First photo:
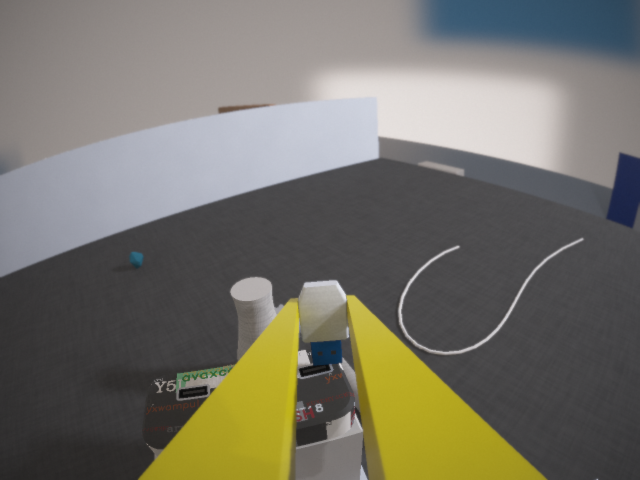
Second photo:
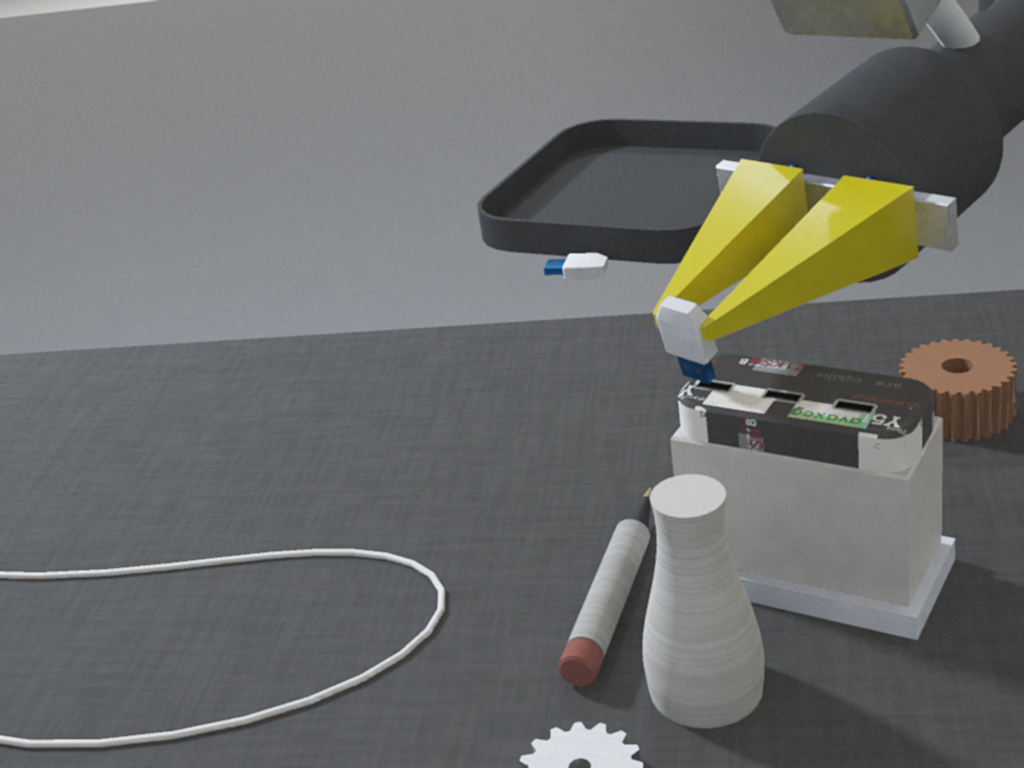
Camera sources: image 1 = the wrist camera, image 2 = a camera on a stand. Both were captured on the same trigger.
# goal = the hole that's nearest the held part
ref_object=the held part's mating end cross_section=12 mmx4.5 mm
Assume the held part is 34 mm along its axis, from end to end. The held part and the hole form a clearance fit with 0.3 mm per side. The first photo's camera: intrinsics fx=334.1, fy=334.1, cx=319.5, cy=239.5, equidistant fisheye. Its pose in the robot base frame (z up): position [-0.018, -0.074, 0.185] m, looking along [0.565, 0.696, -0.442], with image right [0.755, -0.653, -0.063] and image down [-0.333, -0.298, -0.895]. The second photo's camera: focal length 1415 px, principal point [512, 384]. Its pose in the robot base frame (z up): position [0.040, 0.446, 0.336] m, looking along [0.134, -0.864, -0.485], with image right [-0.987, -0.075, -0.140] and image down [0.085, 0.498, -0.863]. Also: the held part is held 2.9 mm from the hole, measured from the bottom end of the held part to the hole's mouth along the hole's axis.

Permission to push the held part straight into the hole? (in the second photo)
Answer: No. Tilt the held part's rear end 9° right and 12° away from the camera, pivoting on its leading end. Turn it 14° counterclockwise, as seen from its rear end. Move the held part 5 mm right and 3 mm towards the camera. Then slide it straight in.
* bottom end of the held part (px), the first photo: [327, 361]
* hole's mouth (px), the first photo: [314, 369]
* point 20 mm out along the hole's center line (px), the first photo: [310, 334]
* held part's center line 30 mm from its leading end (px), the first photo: [321, 294]
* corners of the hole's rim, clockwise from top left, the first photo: [298, 368], [327, 361], [331, 370], [301, 377]
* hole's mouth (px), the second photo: [714, 385]
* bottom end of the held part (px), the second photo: [699, 376]
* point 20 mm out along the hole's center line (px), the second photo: [710, 336]
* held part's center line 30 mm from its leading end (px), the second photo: [680, 313]
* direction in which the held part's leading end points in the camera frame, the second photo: [0.30, 0.72, 0.63]
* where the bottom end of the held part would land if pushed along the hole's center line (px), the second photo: [700, 383]
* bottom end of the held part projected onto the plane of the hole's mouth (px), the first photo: [328, 366]
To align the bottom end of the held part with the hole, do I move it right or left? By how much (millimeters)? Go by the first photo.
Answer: left, 6 mm
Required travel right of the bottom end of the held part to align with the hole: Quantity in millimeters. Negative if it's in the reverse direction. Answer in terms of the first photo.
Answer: -6
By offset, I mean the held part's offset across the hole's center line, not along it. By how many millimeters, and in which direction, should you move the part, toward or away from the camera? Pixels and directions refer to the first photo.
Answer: 1 mm toward the camera
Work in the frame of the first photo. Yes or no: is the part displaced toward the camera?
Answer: No
